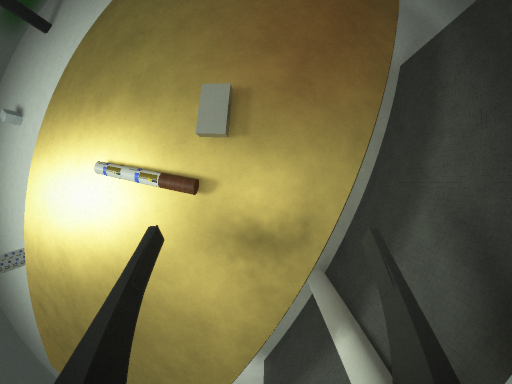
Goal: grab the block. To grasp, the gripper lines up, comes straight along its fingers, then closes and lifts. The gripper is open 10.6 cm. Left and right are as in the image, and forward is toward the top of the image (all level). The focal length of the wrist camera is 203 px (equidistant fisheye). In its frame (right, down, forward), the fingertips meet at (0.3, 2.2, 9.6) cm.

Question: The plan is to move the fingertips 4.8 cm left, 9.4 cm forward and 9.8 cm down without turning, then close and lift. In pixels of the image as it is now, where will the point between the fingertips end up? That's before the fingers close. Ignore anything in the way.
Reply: (214, 115)

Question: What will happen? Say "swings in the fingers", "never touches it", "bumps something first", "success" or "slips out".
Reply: success

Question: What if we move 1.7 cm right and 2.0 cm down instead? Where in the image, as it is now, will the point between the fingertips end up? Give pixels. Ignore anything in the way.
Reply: (291, 228)

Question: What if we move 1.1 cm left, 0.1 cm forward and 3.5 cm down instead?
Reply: (246, 221)

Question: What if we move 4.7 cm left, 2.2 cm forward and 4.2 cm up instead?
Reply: (114, 197)

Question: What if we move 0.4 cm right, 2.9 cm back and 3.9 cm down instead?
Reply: (268, 262)

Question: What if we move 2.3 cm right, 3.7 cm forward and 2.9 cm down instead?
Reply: (300, 164)

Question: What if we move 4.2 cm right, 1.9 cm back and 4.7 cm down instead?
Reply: (320, 244)

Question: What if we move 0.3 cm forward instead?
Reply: (263, 231)

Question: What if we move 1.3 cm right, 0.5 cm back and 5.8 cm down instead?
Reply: (280, 224)
